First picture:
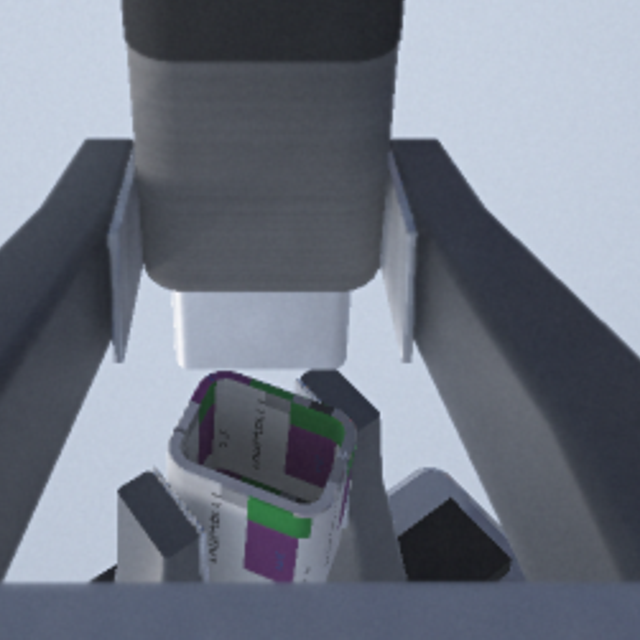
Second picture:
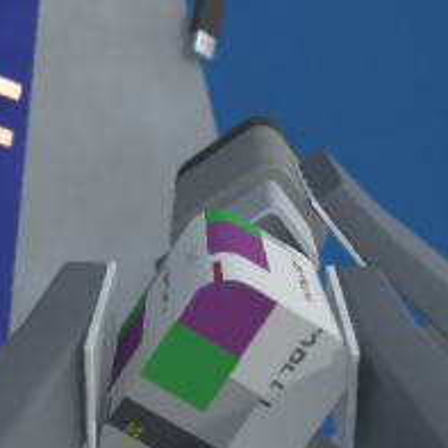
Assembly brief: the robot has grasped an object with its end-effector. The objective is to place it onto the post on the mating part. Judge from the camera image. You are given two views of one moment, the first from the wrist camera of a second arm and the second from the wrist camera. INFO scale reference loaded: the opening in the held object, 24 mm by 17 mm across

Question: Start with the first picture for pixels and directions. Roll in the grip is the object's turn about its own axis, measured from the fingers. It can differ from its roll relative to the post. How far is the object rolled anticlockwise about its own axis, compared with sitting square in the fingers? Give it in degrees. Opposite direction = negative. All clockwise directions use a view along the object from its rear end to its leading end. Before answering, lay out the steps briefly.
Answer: Across its leading end, its midline runs from [184, 408] to [345, 469]
Square in the fingers, that would run from [214, 379] to [317, 504]
So it's rolled about 32° clockwise
Final answer: -32
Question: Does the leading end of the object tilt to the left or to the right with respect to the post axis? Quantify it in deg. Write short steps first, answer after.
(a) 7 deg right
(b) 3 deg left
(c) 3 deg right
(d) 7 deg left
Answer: Leading end at [263, 438]
30 mm back along its center line: [254, 541]
If it were straight, that would be at [262, 544]
The difference has a component of 8.6 px to the left
At about 5.67 px/mm, that's 8.6 / 5.67 = 1.5 mm
Its rear end leans asin(1.5 / 30) = 3° that way, so its leading end points to the right
Final answer: c
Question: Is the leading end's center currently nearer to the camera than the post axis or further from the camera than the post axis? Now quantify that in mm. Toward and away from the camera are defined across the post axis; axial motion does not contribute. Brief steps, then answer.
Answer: The first picture: leading end at [263, 438], post at [260, 323]
The second picture: leading end at [216, 312], post at [250, 267]
Let g be the gap along the axis, d the offset away from the first picture's camera, and s the offset to the right in the first picture
s ≈ 0.4 mm
In the first picture it looks 18.0 mm out along the axis: 0.66 g - 0.75 d = 18.0
In the second picture it looks -5.6 mm across the axis (right is positive): -0.51 d - 0.86 s = -5.6
Solving: g = 39.0 mm, d = 10.3 mm
Final answer: Further, 10.3 mm
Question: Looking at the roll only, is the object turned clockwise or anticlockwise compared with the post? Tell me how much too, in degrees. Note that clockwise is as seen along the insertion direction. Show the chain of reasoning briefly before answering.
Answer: Across its leading end, its midline runs from [184, 408] to [345, 469]
Matched to the post, that would run from [176, 435] to [349, 441]
So it's rolled about 22° anticlockwise
Final answer: Anticlockwise, 22 deg
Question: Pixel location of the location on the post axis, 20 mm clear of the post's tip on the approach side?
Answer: [260, 418]
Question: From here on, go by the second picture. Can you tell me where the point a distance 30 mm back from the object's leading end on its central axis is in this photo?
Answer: [224, 407]
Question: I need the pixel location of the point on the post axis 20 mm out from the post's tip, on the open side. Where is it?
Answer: [255, 311]
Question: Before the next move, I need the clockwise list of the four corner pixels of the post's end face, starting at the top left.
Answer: [177, 269], [277, 201], [324, 266], [225, 331]
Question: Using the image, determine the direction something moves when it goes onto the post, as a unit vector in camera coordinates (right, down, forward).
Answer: [0.02, -0.26, 0.97]
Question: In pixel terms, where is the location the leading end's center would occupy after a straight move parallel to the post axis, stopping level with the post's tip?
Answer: [215, 226]
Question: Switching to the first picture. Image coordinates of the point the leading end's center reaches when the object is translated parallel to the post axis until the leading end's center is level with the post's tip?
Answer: [264, 267]
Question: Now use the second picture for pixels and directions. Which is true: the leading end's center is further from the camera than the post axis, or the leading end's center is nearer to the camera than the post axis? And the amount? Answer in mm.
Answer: Nearer, 8.4 mm
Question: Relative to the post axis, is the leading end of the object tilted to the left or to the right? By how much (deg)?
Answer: Left, 2 deg
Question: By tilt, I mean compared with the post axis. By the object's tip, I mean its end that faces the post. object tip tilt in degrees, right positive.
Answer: -2
